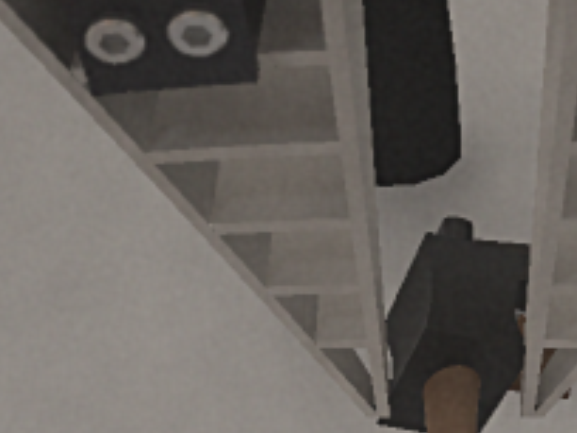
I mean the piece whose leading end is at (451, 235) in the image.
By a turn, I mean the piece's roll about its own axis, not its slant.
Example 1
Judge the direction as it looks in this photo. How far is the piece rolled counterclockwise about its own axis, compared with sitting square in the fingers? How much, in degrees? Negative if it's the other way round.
-19.0

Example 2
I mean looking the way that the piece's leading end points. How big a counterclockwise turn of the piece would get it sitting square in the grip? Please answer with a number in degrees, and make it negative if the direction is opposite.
19.0

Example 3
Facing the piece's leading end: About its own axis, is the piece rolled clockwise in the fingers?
no

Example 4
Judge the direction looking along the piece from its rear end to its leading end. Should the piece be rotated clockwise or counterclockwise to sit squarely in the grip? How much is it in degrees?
counterclockwise, 19.0 degrees
